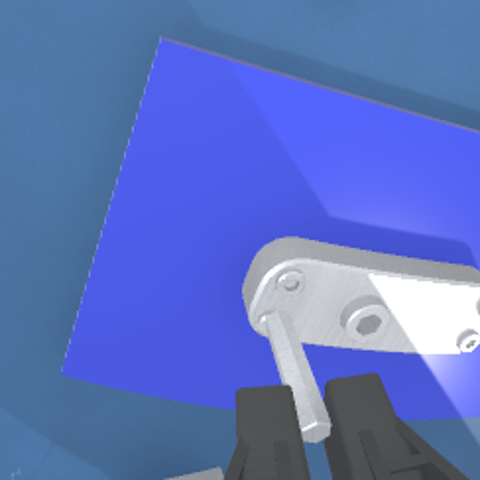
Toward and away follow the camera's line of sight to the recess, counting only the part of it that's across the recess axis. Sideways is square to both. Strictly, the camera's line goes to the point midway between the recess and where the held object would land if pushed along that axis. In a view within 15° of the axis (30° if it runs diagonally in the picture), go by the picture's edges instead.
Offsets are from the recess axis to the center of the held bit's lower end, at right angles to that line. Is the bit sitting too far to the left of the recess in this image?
Yes
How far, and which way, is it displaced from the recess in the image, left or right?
16 mm left
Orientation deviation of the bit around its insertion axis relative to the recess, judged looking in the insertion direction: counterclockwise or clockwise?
counterclockwise
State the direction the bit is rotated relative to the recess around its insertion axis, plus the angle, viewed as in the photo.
counterclockwise, 21°
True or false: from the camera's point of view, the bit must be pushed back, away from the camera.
True
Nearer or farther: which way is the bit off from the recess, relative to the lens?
Nearer
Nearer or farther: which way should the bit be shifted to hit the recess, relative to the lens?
Farther
